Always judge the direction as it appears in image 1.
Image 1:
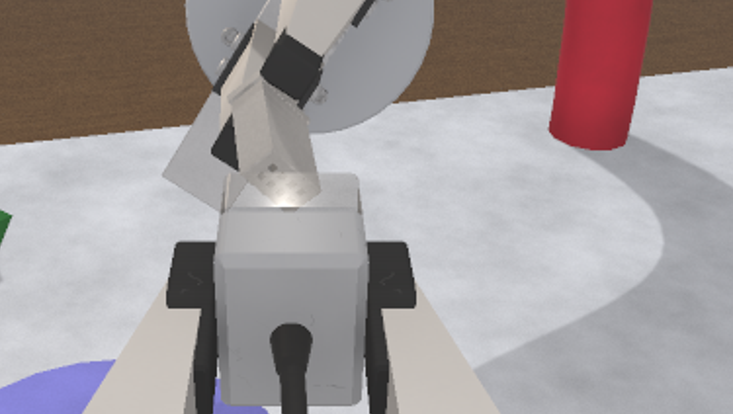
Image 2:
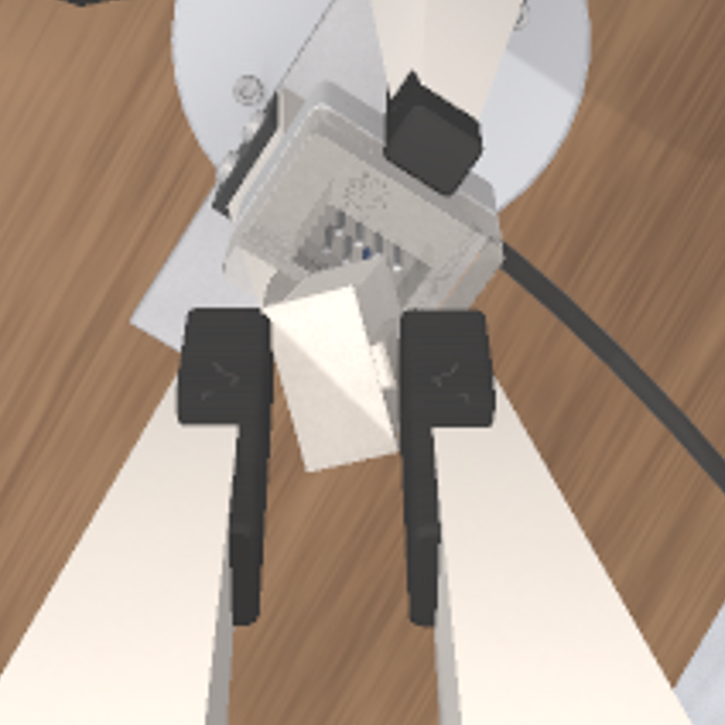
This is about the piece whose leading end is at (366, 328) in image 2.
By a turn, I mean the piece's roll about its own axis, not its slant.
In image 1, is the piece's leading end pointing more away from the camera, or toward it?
toward
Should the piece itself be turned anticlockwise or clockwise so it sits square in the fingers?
anticlockwise
